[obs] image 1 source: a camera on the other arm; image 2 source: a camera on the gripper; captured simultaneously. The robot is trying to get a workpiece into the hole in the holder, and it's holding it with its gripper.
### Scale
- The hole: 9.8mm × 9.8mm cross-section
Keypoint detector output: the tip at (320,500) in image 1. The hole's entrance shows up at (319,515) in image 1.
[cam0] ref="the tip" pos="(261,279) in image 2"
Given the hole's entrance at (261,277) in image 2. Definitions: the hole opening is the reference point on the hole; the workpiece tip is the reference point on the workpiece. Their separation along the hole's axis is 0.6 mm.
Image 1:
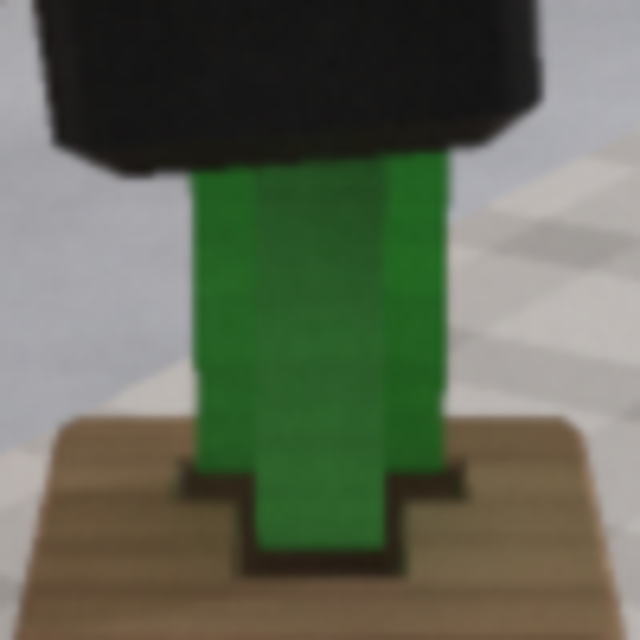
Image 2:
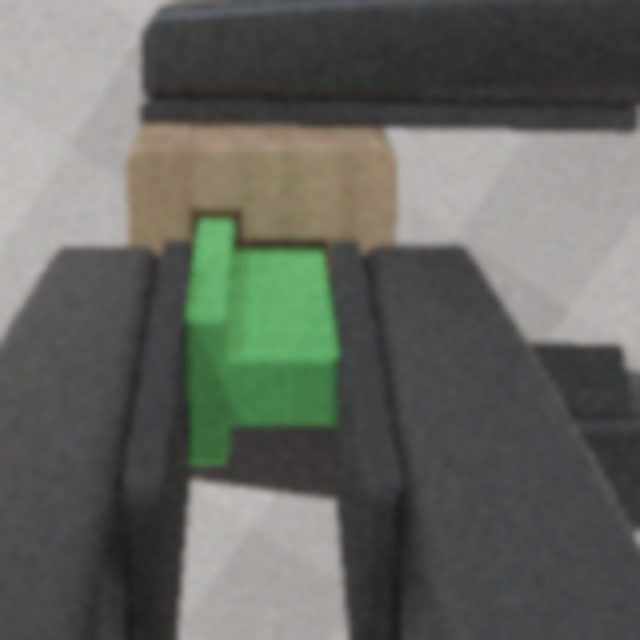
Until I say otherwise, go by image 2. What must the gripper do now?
It's lined up and straight, so guide it straight in.
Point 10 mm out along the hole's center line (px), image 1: (319,234)
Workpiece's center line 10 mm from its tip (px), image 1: (320,218)
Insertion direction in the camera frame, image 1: [0.00, 0.92, 0.40]
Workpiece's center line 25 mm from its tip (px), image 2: (261,378)
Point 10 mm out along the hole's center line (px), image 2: (261,312)
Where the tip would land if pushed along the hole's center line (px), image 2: (261,277)
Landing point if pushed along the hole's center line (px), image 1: (320,515)
